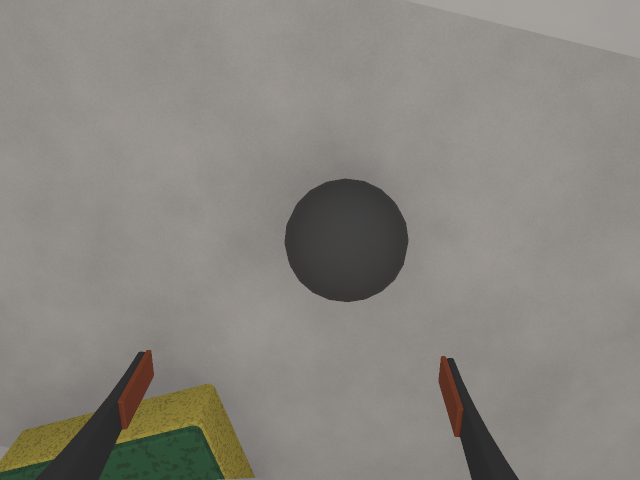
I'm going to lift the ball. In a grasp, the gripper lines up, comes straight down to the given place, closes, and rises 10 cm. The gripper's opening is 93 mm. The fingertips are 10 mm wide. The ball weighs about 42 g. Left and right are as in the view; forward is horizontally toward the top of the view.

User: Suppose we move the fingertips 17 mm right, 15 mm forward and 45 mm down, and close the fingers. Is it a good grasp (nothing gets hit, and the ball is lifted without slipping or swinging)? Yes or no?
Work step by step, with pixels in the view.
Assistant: Open fingertips: (227, 264) and (466, 268)
Their height above the table: 45 mm
Way in: clear.
The fingers overlap it by 6 mm from their tips.
They meet a corner or a slope.
That's too steep for friction to hold.
Answer: No
